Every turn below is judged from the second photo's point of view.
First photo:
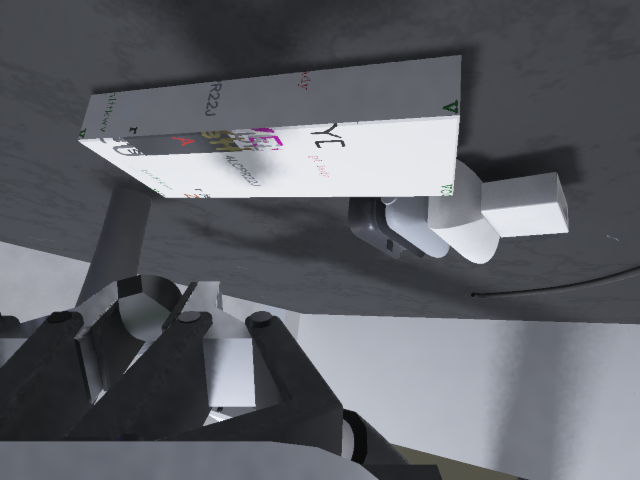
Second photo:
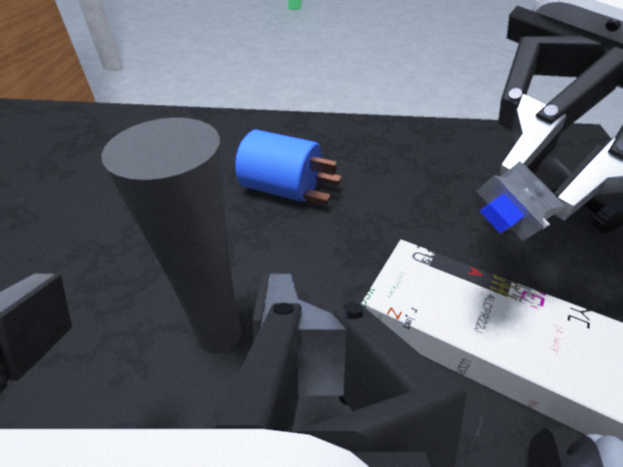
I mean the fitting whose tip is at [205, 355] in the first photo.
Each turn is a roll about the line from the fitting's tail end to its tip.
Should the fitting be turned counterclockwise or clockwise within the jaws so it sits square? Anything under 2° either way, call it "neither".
counterclockwise
